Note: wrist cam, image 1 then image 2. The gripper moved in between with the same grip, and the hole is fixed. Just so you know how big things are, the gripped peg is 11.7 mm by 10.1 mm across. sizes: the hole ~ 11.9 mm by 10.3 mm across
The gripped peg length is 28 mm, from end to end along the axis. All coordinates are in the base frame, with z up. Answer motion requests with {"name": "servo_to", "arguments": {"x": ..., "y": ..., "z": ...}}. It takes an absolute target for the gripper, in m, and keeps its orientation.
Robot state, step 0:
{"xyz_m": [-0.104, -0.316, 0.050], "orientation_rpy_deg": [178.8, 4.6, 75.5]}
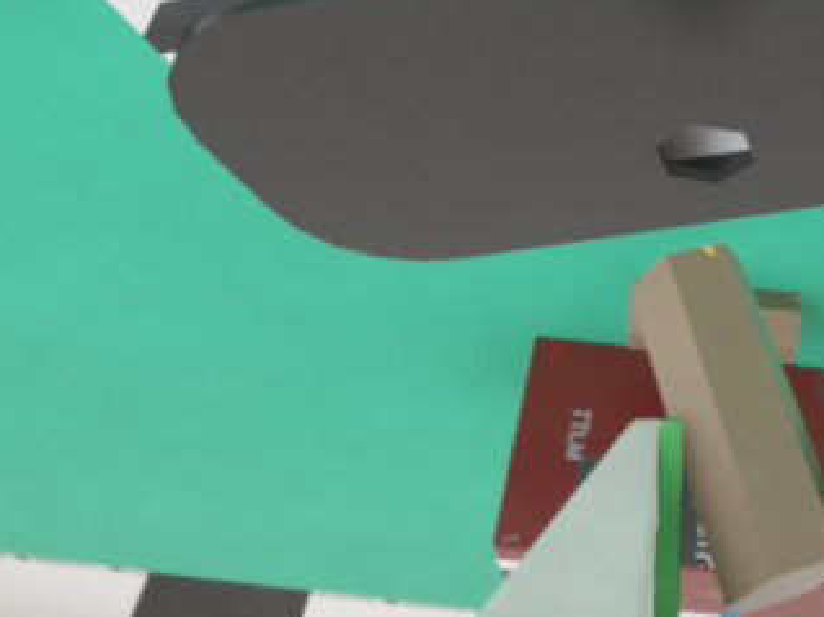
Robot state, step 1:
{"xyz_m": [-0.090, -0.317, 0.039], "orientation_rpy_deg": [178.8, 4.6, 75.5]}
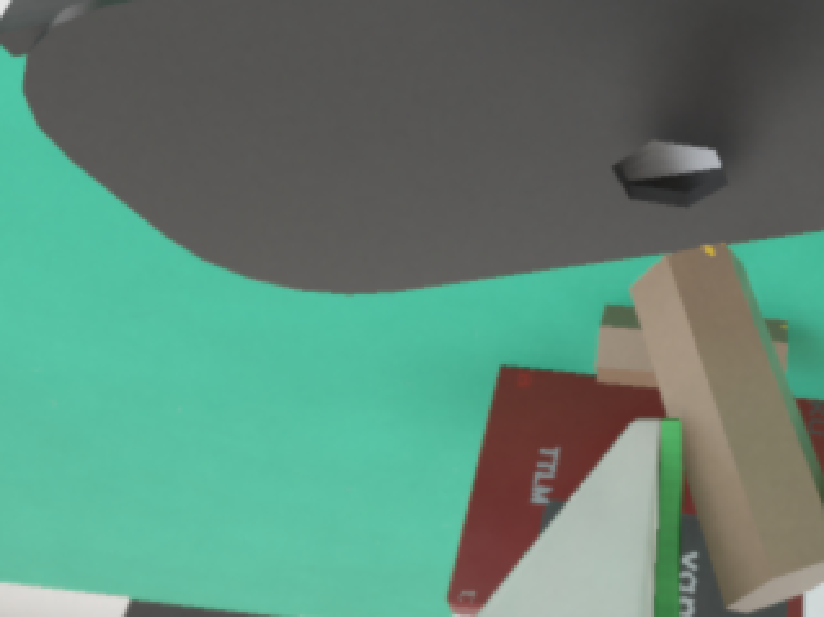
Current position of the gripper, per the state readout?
[-0.090, -0.317, 0.039]

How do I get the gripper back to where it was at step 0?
{"name": "servo_to", "arguments": {"x": -0.104, "y": -0.316, "z": 0.050}}

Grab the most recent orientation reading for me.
[178.8, 4.6, 75.5]

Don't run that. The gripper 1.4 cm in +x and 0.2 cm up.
{"name": "servo_to", "arguments": {"x": -0.076, "y": -0.317, "z": 0.041}}
